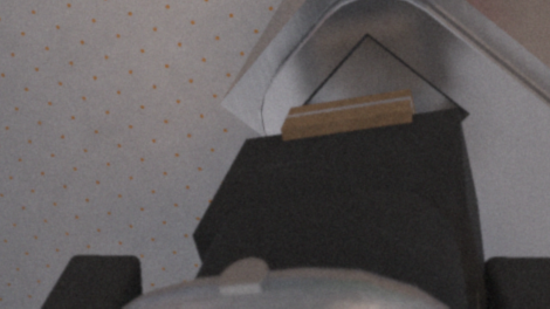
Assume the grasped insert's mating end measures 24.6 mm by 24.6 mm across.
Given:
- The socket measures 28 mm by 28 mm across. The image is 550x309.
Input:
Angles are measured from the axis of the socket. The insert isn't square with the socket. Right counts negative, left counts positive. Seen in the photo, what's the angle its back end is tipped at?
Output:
2°

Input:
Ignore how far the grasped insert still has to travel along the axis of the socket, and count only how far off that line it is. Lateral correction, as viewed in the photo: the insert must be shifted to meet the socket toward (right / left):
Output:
Right

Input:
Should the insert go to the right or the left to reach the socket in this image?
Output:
The right

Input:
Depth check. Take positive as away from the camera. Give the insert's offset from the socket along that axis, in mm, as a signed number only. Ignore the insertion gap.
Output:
-1
